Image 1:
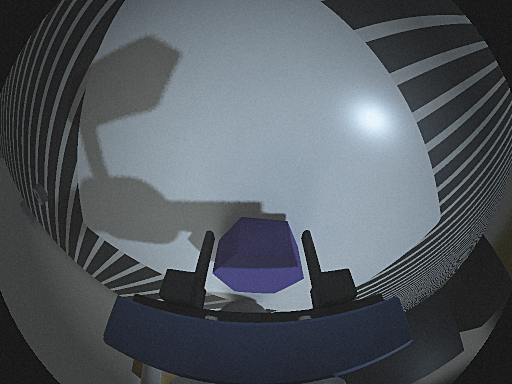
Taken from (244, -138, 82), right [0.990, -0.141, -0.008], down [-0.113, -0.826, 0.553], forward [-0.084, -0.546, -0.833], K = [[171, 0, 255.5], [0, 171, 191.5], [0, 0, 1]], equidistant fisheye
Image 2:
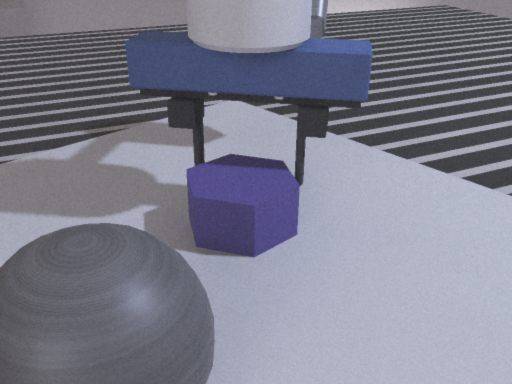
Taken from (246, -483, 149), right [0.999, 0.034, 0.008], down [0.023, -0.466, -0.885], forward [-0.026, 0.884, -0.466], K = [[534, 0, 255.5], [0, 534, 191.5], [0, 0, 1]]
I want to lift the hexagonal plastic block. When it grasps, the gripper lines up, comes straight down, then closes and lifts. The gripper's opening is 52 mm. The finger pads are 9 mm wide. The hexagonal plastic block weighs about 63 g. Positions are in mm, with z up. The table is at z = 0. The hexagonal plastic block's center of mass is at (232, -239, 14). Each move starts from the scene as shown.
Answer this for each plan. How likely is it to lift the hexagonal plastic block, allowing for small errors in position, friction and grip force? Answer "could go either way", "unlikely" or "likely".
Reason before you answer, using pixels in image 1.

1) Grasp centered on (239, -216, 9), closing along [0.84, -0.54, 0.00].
Open fingertips: (227, 218) and (300, 242)
Their height above the table: 9 mm
Way in: clear.
The fingers overlap it by 20 mm from their tips.
They meet a corner or a slope.
That's too steep for friction to hold.
Answer: unlikely

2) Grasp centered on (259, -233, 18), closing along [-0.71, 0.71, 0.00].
Open fingertips: (270, 241) and (322, 265)
Their height above the table: 18 mm
Way in: a finger hits the hexagonal plastic block at (264, 254).
Answer: unlikely
